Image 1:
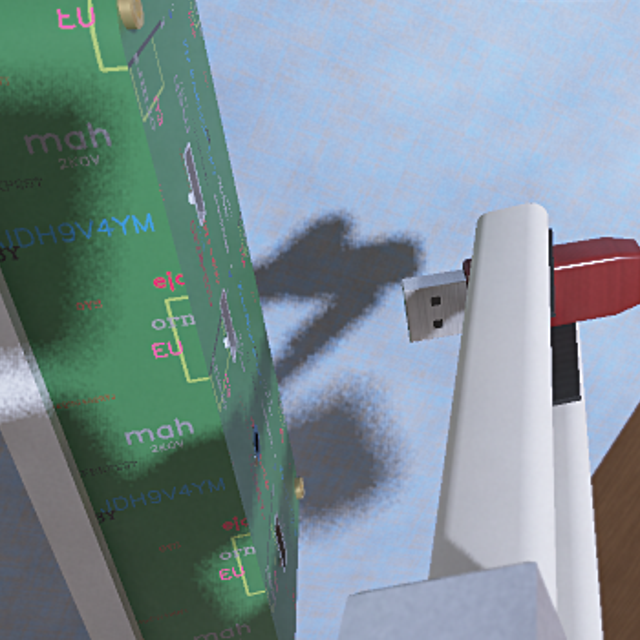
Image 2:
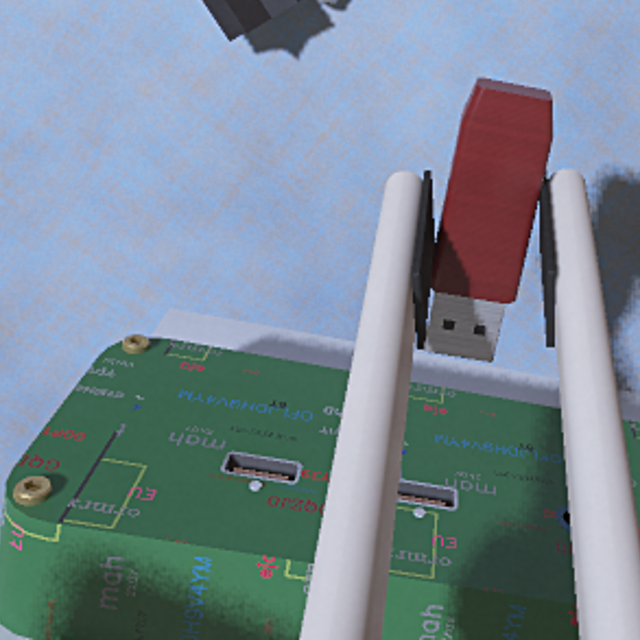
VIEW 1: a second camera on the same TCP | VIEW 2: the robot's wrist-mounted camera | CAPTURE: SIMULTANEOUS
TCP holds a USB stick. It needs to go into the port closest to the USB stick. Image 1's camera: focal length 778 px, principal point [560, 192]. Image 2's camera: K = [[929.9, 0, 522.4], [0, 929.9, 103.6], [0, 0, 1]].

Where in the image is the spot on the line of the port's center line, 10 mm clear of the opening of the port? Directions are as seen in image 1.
[285, 316]

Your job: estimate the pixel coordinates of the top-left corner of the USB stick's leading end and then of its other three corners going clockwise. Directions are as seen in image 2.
[423, 338], [492, 350], [492, 363], [422, 352]

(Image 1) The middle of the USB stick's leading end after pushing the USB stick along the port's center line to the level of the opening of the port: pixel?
[226, 339]

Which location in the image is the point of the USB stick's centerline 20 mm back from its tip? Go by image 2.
[481, 243]

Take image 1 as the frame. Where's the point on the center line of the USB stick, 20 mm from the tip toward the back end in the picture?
[508, 293]

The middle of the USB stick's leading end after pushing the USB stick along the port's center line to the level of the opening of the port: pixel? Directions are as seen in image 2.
[420, 509]

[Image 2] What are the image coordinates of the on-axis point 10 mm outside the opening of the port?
[432, 446]

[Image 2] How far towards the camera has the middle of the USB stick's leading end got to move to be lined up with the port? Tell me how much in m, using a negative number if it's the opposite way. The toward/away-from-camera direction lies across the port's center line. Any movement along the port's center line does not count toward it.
-0.004

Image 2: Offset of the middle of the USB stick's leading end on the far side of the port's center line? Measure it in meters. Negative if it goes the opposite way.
-0.004

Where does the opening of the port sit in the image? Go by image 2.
[421, 493]

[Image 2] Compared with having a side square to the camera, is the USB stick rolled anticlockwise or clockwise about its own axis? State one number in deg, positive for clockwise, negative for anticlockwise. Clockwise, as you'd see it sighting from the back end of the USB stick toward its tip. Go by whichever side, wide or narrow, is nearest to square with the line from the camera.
-5

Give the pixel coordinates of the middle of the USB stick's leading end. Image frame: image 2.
[458, 351]

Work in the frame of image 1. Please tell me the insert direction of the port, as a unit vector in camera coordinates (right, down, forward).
[-0.96, 0.12, -0.24]

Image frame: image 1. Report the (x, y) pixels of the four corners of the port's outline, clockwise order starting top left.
[223, 289], [236, 344], [233, 360], [220, 304]

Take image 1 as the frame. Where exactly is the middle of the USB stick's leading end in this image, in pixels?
[405, 311]

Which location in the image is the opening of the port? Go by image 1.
[228, 325]

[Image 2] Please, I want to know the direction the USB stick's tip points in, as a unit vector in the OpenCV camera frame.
[-0.21, 0.95, 0.23]

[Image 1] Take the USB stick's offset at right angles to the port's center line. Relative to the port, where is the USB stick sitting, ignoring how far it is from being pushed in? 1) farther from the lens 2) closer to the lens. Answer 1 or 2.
2

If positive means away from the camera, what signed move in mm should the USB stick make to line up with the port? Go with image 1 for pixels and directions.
+3 mm
